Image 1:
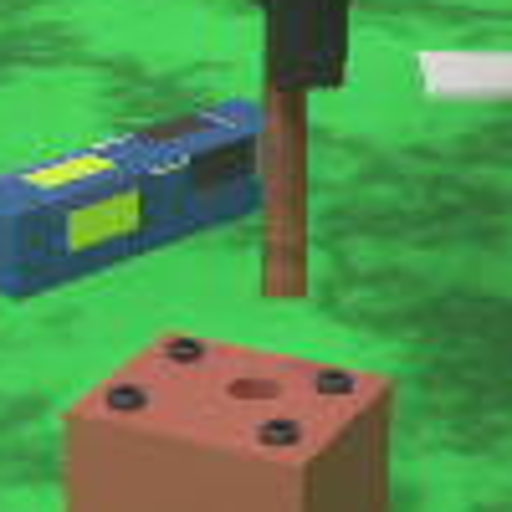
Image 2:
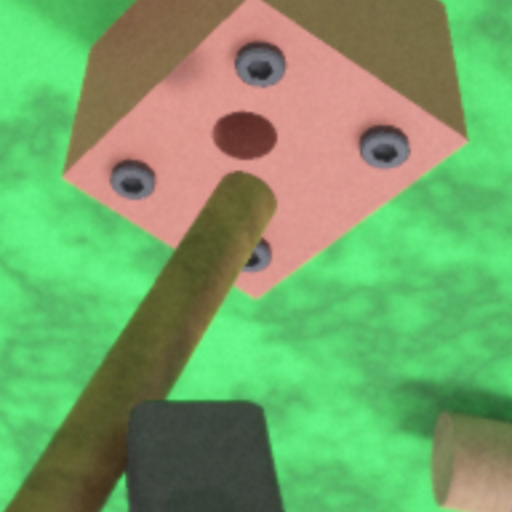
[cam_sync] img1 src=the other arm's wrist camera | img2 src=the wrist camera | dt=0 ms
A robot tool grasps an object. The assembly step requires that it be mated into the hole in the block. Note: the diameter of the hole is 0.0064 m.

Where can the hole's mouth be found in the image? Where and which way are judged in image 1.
(254, 388)
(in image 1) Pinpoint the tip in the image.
(282, 298)
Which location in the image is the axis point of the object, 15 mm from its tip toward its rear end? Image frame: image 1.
(284, 173)
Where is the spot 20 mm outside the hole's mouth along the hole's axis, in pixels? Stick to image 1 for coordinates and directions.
(257, 235)
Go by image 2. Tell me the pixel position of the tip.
(247, 196)
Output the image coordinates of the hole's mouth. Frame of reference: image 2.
(244, 135)
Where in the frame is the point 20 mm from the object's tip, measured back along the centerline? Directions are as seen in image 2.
(155, 346)
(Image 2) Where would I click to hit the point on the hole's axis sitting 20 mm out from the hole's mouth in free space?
(236, 289)
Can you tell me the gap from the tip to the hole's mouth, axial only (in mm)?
12 mm
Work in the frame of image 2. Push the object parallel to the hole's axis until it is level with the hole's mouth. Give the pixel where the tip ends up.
(251, 111)
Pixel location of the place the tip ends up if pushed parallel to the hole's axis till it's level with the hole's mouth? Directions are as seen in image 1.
(281, 388)
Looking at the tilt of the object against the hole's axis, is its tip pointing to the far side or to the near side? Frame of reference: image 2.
far side
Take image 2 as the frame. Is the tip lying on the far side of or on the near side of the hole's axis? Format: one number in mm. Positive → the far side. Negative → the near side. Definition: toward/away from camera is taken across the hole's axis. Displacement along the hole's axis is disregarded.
-3
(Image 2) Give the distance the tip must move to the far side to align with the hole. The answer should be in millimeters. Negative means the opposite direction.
+3
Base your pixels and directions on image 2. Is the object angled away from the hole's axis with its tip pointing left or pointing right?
right
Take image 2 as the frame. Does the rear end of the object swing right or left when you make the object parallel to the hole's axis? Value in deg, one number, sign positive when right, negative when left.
+19
